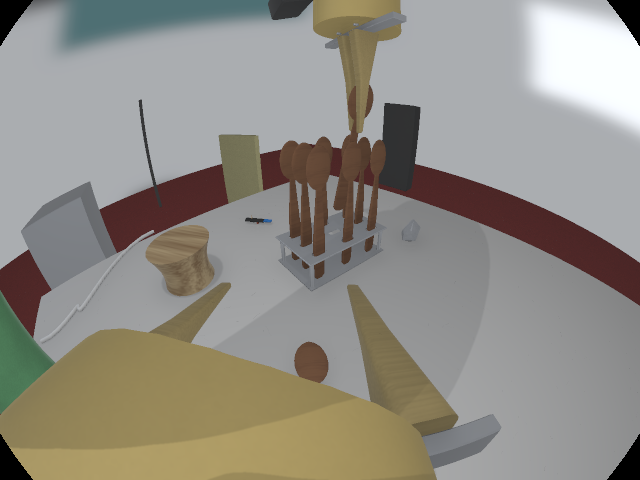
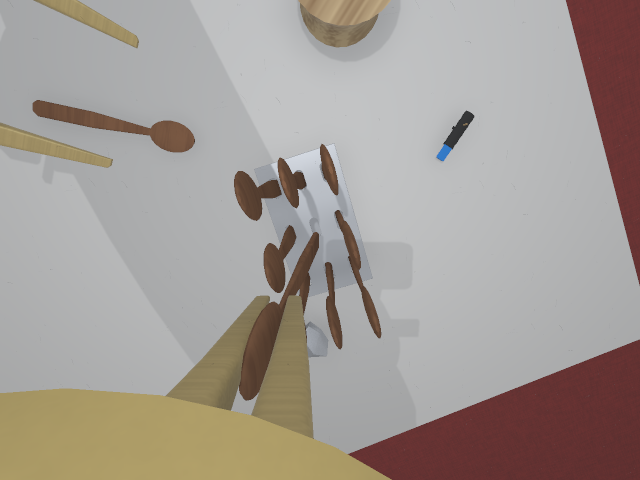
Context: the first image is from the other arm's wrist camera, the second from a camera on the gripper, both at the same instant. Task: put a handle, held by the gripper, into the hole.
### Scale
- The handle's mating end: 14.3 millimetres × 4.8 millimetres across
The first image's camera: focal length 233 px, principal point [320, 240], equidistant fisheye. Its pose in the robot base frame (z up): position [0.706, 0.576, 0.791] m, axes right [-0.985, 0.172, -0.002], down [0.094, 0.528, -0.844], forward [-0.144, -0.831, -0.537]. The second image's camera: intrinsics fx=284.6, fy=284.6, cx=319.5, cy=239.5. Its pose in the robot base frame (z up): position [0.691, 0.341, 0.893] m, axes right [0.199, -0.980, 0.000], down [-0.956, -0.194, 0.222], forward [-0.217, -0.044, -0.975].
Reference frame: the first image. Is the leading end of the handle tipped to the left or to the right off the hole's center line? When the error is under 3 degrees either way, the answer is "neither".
left
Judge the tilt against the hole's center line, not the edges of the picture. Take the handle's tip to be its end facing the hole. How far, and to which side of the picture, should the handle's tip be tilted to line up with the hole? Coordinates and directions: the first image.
9° to the right
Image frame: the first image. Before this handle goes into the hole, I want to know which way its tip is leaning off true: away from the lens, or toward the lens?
Away from the lens
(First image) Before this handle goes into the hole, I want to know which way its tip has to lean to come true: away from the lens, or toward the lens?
Toward the lens
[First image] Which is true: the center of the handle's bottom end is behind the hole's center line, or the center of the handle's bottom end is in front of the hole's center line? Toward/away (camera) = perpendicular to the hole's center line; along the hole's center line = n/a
behind
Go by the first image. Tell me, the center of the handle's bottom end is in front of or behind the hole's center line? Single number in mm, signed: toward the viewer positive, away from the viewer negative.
-3
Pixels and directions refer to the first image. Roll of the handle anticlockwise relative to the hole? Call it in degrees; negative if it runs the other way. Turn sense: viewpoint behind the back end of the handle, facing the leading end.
-17
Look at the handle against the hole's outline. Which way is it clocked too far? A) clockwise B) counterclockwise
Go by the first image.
A
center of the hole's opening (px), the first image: [334, 231]
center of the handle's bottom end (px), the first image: [338, 209]
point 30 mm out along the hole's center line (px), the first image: [335, 209]
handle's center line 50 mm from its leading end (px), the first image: [346, 170]
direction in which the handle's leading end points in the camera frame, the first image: [-0.14, 0.78, 0.61]
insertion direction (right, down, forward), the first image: [0.00, 0.84, 0.54]
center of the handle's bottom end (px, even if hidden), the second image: [316, 239]
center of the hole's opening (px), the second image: [315, 227]
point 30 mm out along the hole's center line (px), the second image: [314, 234]
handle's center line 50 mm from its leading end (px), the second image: [304, 264]
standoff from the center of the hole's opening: 28 mm
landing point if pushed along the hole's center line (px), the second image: [317, 232]
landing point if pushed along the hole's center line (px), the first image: [337, 230]
